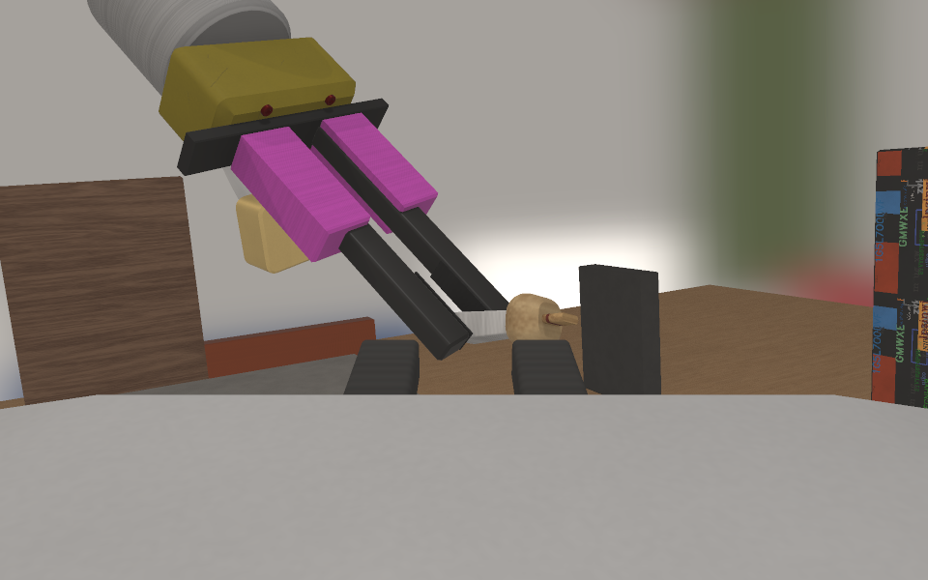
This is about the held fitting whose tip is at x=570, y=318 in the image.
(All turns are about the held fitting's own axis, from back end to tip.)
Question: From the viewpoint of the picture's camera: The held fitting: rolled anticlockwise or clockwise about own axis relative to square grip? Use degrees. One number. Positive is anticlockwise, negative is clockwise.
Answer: -29
